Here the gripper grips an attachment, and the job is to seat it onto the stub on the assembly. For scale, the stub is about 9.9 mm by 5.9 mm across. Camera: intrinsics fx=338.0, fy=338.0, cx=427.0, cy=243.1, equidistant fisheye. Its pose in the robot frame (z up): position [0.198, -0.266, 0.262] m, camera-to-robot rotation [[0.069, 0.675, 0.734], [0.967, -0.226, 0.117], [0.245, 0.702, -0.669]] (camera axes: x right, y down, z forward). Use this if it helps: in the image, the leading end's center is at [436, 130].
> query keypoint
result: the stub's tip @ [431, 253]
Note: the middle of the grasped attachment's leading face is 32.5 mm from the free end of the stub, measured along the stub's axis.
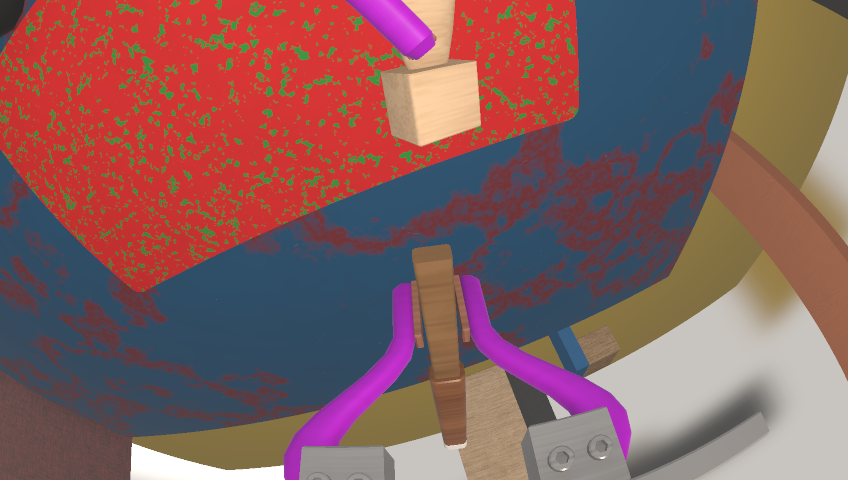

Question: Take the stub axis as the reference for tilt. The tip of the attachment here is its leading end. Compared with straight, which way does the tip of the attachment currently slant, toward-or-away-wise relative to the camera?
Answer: Toward the camera
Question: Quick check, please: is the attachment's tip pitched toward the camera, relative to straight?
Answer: Yes
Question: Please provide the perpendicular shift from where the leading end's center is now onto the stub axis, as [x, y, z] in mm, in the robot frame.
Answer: [0.4, -3.5, -2.5]
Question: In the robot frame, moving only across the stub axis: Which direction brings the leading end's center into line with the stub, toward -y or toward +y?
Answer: -y
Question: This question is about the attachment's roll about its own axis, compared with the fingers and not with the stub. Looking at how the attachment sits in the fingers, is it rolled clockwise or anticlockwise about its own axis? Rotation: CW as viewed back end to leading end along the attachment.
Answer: anticlockwise
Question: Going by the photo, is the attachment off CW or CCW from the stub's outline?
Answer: It's off 31° CCW.
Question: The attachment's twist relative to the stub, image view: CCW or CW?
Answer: CCW
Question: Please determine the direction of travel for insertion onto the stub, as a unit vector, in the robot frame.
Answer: [0.99, 0.00, 0.14]
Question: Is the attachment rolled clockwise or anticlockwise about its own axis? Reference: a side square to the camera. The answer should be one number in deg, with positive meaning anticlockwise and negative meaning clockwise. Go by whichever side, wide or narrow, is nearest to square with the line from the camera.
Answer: 34
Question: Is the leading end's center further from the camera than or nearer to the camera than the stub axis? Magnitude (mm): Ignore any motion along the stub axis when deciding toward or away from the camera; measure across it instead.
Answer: nearer, 1.8 mm
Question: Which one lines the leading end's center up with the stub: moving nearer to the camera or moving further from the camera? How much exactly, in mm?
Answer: further, 1.8 mm
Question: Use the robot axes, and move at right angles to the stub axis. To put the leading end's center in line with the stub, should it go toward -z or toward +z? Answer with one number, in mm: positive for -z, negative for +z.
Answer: 2.5
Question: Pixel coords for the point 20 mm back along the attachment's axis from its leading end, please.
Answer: [423, 27]
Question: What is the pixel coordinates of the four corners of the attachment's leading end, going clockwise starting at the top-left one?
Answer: [390, 135], [448, 116], [482, 126], [420, 147]
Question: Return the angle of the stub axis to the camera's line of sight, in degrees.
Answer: 49 degrees
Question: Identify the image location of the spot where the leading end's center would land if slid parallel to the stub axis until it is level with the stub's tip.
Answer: [447, 256]
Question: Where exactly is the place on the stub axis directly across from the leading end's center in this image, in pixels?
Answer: [415, 129]
